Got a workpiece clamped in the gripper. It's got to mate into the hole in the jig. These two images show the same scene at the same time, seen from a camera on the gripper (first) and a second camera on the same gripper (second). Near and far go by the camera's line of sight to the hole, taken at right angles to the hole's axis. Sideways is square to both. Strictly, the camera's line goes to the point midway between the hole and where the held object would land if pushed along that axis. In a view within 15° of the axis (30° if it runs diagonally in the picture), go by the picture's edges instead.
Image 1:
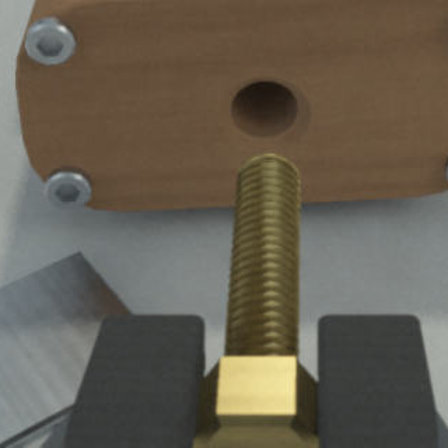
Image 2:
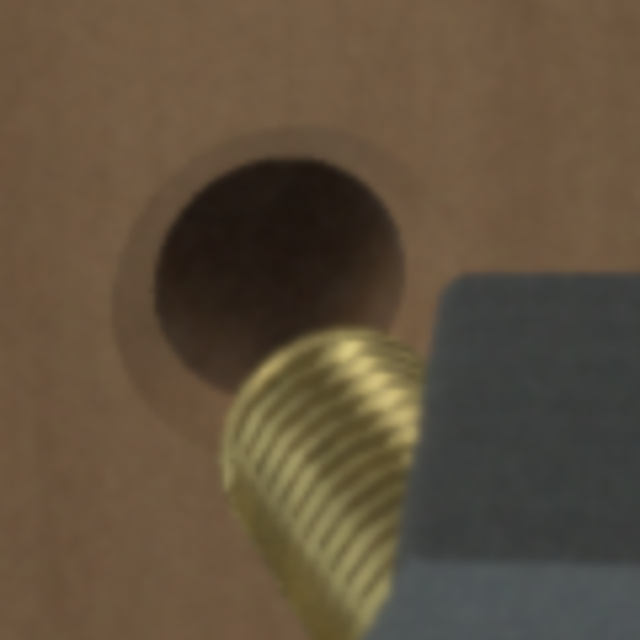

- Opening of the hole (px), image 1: (264, 116)
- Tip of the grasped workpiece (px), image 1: (268, 175)
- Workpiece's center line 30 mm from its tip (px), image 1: (259, 389)
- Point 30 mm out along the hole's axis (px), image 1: (274, 271)
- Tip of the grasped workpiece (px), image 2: (332, 436)
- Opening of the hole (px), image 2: (286, 294)
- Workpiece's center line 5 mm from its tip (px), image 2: (377, 503)
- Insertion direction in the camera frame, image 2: [-0.25, -0.12, 0.96]
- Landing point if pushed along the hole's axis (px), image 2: (274, 295)
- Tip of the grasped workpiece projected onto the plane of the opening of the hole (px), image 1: (264, 113)

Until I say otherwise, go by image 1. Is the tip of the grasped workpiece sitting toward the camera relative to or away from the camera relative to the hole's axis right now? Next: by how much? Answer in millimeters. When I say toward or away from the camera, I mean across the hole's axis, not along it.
0 mm

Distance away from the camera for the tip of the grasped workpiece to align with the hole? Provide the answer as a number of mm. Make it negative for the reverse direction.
0

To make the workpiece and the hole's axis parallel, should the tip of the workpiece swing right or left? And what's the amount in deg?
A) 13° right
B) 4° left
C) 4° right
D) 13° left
B

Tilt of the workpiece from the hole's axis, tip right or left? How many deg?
Right, 4°

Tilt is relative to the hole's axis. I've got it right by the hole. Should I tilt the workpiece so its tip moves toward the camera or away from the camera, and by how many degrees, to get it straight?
Tip away from the camera, 7°

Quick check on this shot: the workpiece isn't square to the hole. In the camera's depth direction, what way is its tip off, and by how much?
Toward the camera, 7°
